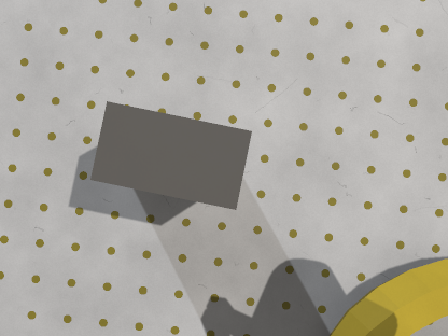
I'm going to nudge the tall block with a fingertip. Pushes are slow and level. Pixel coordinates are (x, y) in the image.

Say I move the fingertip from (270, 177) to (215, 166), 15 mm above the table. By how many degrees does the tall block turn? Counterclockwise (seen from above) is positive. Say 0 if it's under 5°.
0

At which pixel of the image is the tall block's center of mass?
(173, 156)
